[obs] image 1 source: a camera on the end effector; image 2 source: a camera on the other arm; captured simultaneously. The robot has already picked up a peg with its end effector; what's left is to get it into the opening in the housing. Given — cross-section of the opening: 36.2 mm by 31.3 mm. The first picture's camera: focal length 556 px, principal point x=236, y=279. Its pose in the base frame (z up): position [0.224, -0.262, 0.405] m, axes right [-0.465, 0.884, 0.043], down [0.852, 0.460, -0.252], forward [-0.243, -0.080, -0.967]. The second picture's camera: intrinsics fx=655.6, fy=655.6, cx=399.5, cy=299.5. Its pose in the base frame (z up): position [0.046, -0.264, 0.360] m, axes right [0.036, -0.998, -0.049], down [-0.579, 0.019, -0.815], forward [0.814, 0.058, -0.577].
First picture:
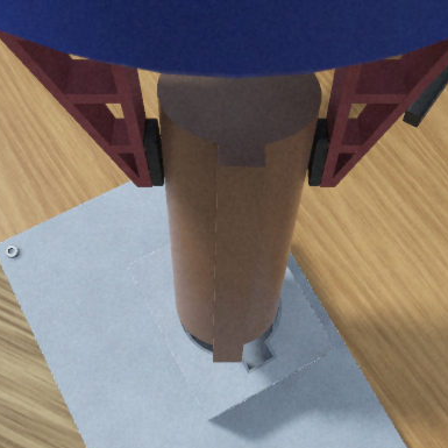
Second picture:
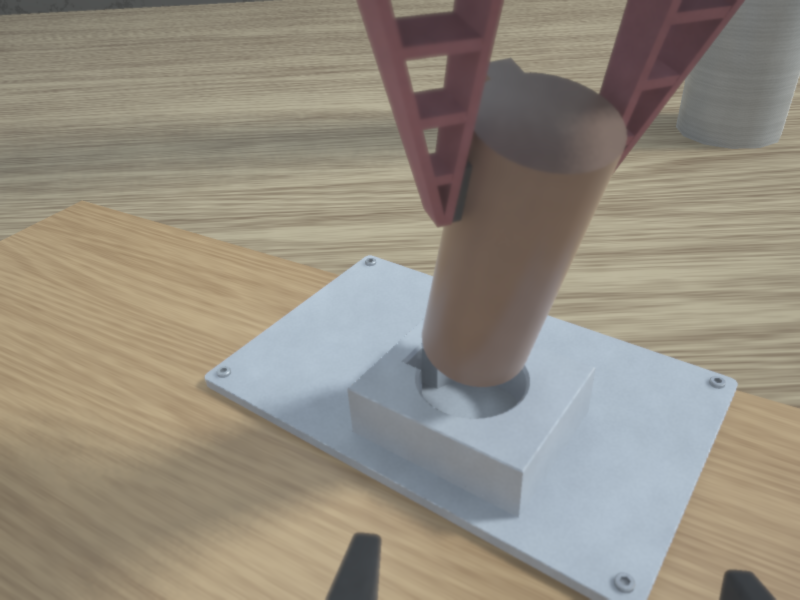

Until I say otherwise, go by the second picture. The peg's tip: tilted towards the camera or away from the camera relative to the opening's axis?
Away
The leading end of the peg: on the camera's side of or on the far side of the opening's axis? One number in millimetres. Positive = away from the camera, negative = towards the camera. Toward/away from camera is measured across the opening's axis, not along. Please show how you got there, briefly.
Tip at x=475, y=339, opening at x=472, y=377
Gap along the axis ≈ 12.9 mm
Pushed straight in, it lands at x=474, y=373
Its miss has a component of 3.5 px away from the camera
Scale that way ≈ 2.3 px/mm
Offset = 3.5 / 2.3 = 1.5 mm
=> 1.5
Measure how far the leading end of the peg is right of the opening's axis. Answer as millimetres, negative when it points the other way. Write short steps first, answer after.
Tip at x=475, y=339, opening at x=472, y=377
Gap along the axis ≈ 12.9 mm
Pushed straight in, it lands at x=474, y=373
Its miss has a component of 2.5 px right
Scale that way ≈ 3.45 px/mm
Offset = 2.5 / 3.45 = 0.7 mm
=> 0.7
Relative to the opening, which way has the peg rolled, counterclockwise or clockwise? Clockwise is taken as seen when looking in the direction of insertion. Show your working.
Across its tip, its midline runs from x=427, y=356 to x=520, y=323
Matched to the opening, that would run from x=446, y=375 to x=502, y=306
So it's rolled about 29° clockwise
=> Clockwise
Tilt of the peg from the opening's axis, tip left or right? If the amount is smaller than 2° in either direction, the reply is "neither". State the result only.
Left
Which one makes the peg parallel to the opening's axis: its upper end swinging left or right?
Left
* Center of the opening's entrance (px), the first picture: x=230, y=306
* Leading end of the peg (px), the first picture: x=226, y=300
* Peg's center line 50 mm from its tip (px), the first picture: x=234, y=183
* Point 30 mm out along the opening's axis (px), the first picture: x=233, y=283
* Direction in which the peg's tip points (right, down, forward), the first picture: [-0.05, 0.55, 0.83]
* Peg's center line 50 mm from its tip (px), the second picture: x=516, y=213
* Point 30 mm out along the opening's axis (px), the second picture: x=473, y=292
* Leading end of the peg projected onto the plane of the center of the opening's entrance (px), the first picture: x=225, y=309
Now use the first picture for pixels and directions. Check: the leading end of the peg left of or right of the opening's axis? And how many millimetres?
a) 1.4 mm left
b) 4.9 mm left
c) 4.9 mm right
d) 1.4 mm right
a
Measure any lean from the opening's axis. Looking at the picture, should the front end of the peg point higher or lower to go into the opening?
higher
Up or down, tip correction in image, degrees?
Up 19°
